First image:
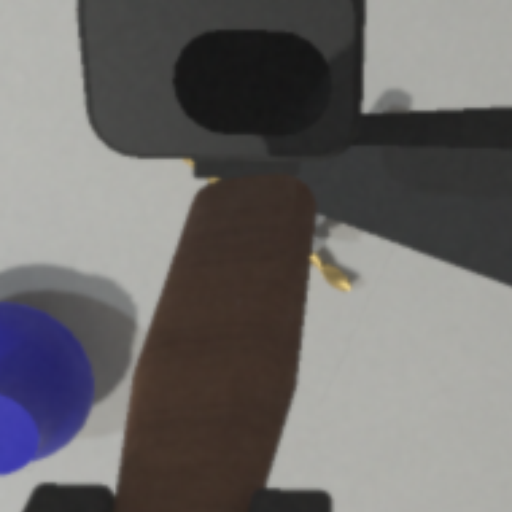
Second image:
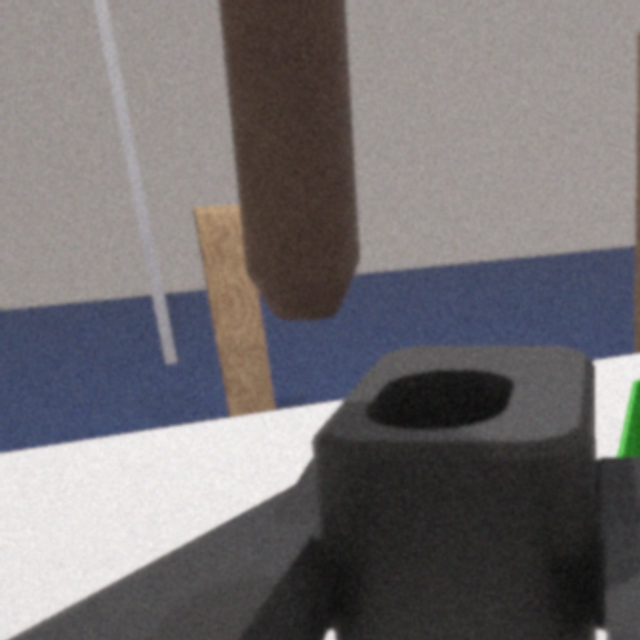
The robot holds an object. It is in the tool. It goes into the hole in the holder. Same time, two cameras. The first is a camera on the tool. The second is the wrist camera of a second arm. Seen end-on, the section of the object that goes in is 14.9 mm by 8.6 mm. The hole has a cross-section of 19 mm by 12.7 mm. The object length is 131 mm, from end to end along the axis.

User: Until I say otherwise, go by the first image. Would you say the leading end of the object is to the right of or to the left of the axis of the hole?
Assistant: Right
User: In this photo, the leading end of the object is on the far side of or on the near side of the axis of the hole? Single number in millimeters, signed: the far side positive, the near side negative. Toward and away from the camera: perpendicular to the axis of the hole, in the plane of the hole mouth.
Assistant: 10.7
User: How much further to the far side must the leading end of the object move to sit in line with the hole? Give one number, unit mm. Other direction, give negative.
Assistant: -10.7
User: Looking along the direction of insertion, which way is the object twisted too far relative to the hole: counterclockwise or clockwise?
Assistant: counterclockwise
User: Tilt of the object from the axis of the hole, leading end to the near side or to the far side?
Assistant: Far side
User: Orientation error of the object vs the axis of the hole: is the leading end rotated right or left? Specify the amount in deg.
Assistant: 1° right
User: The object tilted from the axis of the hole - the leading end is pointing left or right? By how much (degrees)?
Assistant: 1° right
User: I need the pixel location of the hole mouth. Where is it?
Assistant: (252, 83)
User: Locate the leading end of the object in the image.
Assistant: (256, 199)
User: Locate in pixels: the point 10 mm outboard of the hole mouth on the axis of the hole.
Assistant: (245, 111)
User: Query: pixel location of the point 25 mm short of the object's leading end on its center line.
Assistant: (236, 286)
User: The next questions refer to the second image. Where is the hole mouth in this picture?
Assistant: (443, 396)
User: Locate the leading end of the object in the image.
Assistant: (309, 310)
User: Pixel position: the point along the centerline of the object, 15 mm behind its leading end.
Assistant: (295, 132)
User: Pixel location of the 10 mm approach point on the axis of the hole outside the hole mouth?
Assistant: (436, 289)
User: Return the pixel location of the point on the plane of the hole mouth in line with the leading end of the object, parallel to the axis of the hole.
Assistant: (319, 399)
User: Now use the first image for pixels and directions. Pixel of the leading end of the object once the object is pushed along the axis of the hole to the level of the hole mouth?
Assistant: (261, 173)
